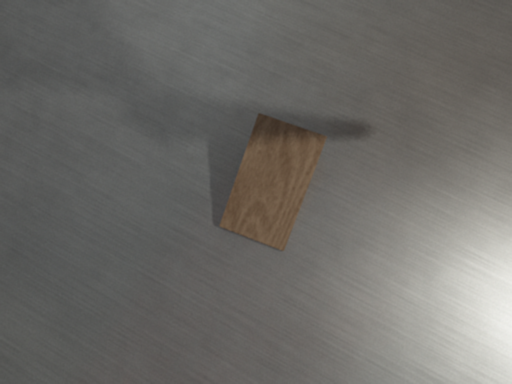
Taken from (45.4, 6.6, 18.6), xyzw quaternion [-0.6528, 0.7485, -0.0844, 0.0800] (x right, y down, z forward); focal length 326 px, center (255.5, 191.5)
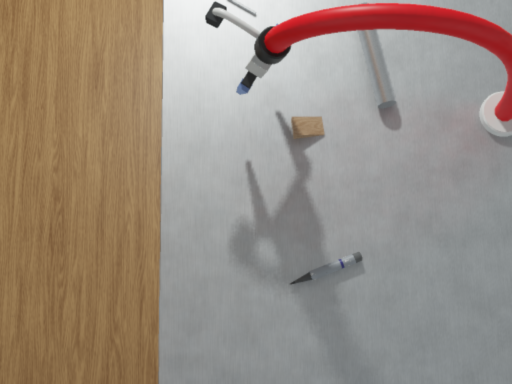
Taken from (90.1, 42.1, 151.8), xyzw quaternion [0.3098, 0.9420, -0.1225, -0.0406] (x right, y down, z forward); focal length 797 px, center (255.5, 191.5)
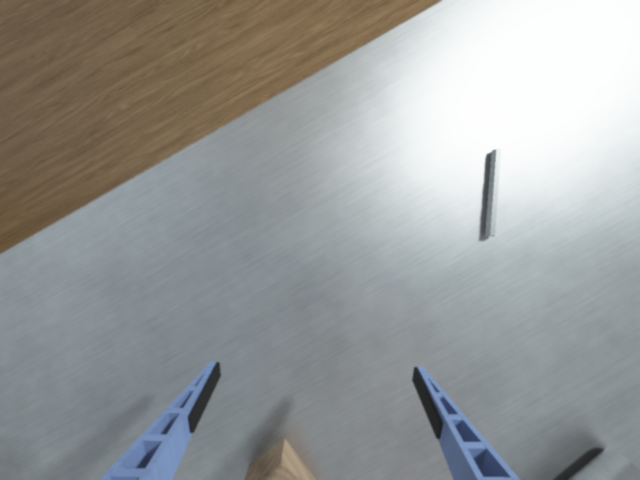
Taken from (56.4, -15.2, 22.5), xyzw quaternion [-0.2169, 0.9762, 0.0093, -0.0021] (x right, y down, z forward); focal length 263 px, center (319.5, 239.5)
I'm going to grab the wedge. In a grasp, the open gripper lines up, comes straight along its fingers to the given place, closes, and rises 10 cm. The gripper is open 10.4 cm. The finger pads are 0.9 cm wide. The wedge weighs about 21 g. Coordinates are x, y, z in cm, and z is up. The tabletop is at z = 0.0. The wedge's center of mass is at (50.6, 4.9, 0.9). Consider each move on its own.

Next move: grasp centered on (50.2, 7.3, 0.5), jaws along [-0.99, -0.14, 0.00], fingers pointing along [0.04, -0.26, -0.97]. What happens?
It slips out of the fingers as they lift.

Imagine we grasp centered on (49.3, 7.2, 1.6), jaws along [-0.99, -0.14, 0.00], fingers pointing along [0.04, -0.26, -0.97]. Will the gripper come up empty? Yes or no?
Yes
